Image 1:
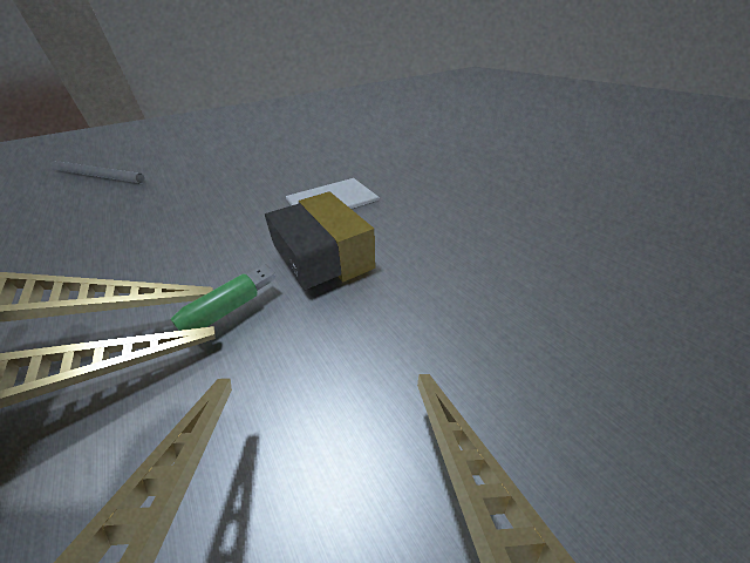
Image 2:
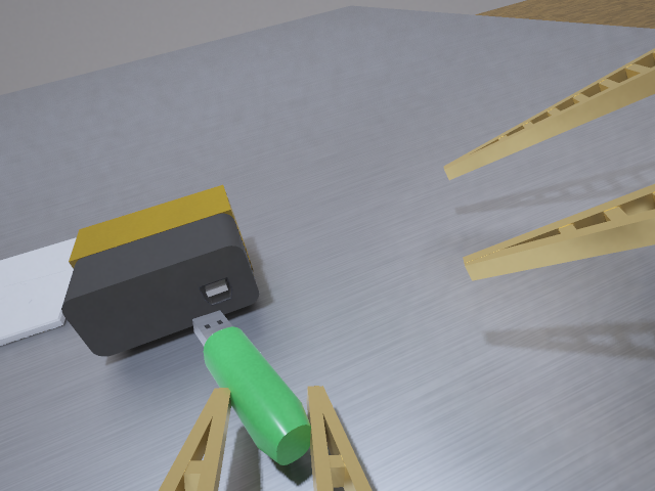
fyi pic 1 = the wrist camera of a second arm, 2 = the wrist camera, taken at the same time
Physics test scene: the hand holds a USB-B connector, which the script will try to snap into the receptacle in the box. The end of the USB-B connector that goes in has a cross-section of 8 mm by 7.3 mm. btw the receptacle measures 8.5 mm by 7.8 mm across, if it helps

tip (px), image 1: (270, 272)
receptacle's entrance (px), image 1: (293, 267)
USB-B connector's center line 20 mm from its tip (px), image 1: (236, 293)
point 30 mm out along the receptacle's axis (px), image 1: (235, 290)
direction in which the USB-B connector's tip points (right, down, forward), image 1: [0.65, -0.50, 0.57]
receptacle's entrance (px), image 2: (217, 292)
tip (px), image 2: (207, 324)
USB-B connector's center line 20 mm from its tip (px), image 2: (236, 365)
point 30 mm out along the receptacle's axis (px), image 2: (230, 363)
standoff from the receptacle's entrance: 11 mm
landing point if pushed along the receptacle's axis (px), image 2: (204, 300)
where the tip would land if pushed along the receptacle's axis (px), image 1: (291, 264)
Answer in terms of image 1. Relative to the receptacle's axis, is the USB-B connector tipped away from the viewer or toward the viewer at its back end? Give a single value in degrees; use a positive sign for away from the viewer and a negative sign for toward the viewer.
-14.4
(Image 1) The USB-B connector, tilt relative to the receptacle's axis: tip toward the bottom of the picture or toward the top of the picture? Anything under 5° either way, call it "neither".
up
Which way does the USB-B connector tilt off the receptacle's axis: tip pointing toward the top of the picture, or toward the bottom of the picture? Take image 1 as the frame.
up
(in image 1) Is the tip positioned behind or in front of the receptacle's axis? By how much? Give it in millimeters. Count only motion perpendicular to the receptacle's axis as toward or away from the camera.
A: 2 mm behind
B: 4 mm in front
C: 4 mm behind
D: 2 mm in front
C
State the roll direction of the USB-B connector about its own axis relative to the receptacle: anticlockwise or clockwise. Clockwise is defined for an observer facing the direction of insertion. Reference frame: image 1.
clockwise
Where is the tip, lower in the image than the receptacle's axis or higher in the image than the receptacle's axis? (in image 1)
higher
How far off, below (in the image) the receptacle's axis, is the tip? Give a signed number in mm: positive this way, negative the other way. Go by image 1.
-2
